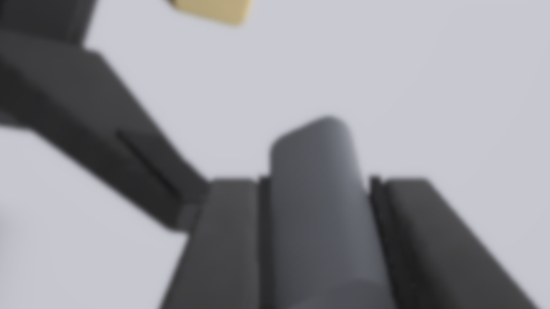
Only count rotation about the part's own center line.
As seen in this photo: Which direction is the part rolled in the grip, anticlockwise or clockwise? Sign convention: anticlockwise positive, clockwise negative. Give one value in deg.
26
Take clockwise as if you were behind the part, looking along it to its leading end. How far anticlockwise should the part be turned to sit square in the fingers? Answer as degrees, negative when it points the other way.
-26
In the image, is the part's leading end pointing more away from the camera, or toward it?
Away
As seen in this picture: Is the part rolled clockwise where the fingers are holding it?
No
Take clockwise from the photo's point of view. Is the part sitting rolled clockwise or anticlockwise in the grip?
Anticlockwise
